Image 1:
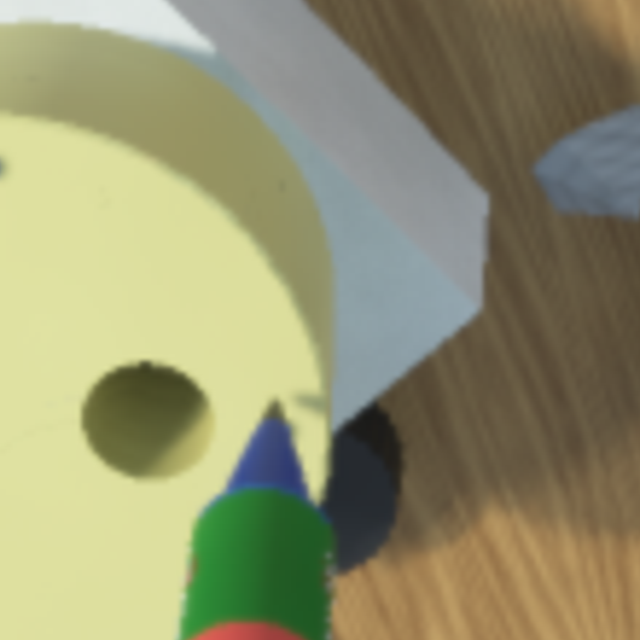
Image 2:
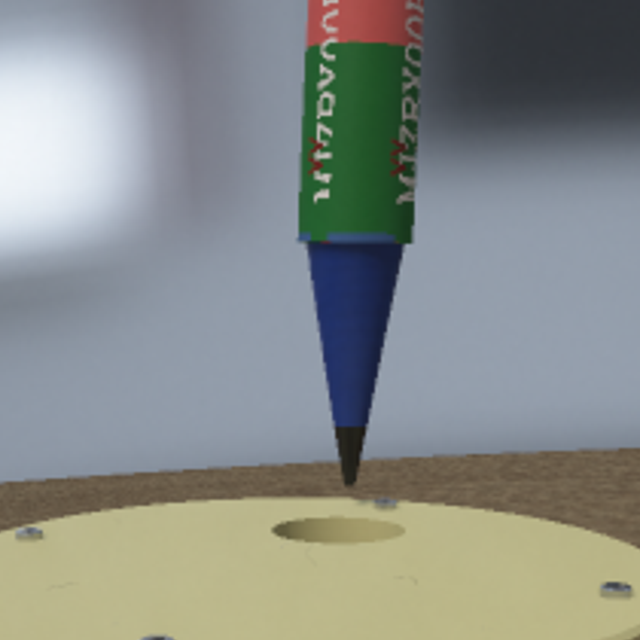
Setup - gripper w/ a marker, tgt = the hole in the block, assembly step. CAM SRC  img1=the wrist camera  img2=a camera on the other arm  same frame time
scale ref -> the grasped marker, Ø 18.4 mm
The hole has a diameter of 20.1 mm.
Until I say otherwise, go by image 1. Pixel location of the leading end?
[275, 404]

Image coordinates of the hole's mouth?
[147, 422]

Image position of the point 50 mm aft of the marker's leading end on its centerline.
[258, 591]

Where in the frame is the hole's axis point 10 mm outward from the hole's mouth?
[140, 454]

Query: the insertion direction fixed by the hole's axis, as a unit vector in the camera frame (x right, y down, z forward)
[0.02, -0.59, 0.80]

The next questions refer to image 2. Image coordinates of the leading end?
[349, 484]

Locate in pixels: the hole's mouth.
[338, 529]

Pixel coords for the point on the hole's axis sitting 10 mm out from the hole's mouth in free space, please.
[339, 463]

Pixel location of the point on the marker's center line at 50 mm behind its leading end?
[357, 175]

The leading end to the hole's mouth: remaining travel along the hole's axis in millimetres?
3.5 mm

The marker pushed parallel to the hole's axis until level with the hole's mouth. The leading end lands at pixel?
[349, 506]

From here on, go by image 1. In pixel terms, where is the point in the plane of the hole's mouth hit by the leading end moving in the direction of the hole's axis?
[276, 393]

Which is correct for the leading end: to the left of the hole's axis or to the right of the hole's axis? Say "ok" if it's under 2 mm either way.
Right

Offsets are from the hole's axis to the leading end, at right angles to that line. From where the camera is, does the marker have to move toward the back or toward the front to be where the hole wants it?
back

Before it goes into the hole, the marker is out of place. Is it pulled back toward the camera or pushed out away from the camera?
Pulled back
